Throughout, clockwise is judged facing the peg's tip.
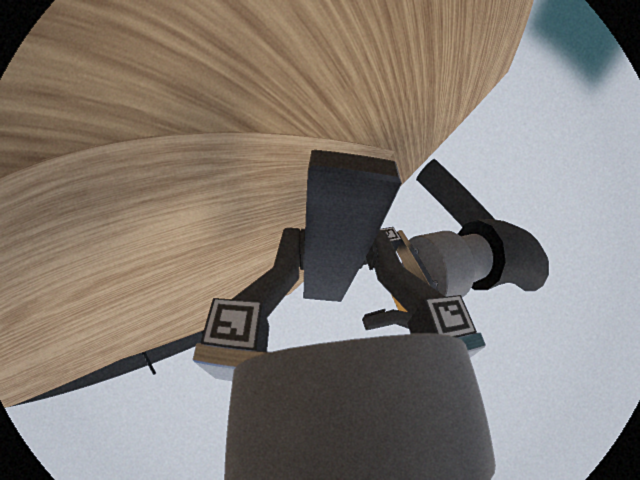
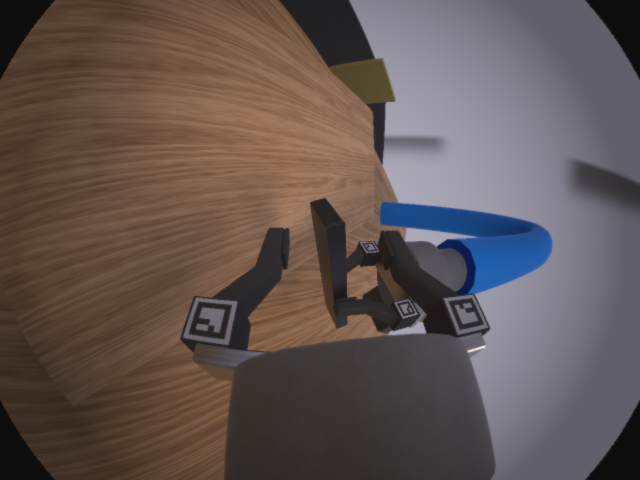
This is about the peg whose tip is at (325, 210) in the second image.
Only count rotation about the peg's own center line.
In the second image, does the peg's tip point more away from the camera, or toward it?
toward
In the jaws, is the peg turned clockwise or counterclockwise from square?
counterclockwise
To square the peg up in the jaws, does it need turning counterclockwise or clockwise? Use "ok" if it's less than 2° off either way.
clockwise
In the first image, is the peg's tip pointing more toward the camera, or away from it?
away
